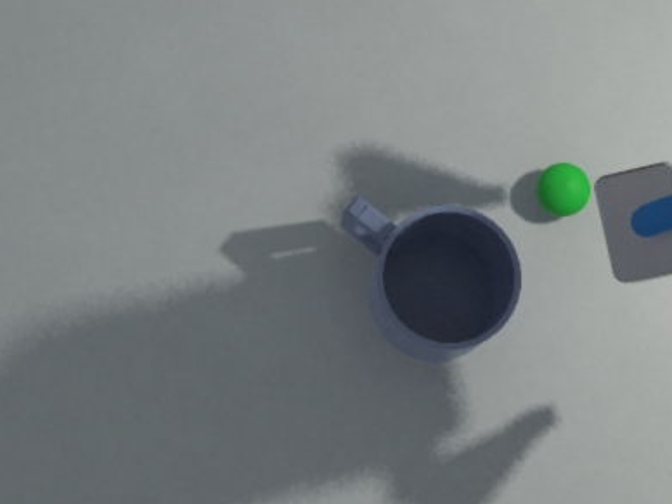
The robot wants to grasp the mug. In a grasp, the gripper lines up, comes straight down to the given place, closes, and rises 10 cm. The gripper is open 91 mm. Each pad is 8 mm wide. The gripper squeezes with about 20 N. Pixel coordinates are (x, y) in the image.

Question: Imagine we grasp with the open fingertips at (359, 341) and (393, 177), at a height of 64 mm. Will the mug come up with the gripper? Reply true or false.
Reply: true
